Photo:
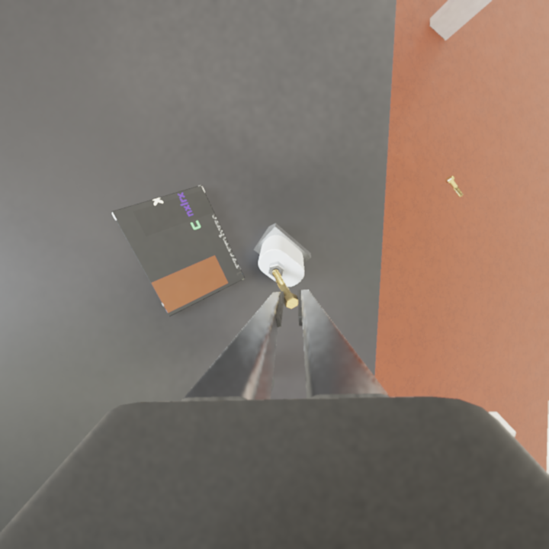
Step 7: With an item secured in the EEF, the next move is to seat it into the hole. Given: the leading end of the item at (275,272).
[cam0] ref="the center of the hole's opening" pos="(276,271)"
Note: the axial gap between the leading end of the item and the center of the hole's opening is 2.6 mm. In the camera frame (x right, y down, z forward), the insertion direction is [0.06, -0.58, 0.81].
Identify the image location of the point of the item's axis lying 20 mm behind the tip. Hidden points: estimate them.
(282,286)
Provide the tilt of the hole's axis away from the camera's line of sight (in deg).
35
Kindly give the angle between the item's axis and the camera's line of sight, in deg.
37
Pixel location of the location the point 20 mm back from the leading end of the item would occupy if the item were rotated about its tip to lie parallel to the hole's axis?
(273,287)
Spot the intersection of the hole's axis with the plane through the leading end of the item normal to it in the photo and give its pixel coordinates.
(276,273)
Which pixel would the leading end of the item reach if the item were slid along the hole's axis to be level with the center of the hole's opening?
(275,270)
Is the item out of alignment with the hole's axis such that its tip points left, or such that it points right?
Left
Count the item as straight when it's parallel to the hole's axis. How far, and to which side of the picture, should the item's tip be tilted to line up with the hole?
20° to the right
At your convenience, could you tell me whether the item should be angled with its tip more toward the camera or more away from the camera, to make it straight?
Toward
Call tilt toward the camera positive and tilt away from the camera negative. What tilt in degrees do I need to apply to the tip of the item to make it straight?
+3°
